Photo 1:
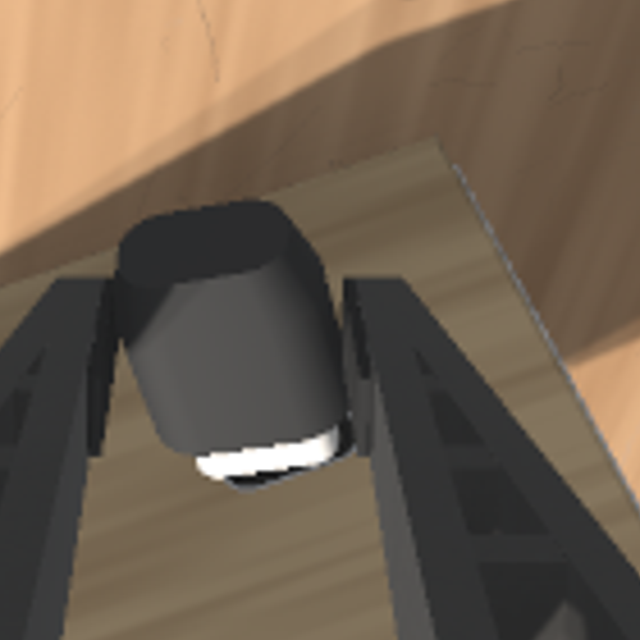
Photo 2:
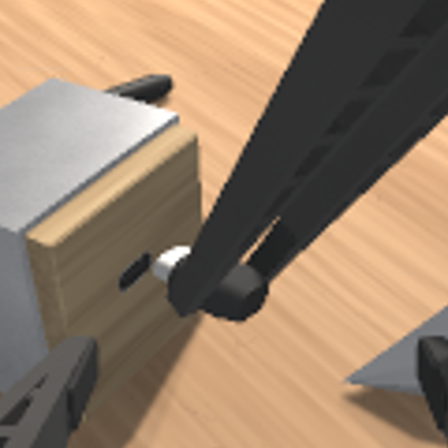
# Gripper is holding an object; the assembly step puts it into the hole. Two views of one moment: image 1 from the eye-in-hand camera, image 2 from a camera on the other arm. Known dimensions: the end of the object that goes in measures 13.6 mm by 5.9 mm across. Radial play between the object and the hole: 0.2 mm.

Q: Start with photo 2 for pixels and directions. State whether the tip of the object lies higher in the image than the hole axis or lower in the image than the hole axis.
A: higher

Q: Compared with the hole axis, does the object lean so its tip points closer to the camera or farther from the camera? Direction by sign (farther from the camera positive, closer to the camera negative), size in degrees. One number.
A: -4

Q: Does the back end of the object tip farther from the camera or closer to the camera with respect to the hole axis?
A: farther

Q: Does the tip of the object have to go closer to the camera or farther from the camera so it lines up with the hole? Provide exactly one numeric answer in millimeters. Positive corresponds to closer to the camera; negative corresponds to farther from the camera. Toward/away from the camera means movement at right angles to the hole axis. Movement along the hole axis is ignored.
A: -2.9

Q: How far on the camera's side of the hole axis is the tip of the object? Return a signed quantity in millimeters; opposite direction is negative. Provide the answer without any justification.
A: 2.9

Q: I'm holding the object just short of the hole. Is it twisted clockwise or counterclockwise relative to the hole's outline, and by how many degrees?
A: Clockwise, 15 degrees.
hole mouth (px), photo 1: [289, 447]
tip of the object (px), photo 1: [268, 447]
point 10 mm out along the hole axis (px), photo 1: [272, 389]
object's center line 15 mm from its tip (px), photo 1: [233, 340]
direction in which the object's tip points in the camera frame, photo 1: [0.22, 0.68, 0.70]
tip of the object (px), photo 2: [168, 260]
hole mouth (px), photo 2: [135, 271]
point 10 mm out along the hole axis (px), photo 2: [164, 283]
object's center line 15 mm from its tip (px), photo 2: [214, 282]
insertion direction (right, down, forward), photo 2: [-0.84, -0.37, 0.39]
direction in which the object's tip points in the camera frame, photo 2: [-0.84, -0.43, 0.32]
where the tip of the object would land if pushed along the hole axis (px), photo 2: [138, 248]
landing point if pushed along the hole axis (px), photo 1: [286, 504]

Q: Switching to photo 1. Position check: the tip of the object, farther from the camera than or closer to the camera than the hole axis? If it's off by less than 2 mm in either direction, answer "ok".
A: closer

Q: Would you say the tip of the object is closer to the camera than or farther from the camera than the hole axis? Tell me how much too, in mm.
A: 6.5 mm closer
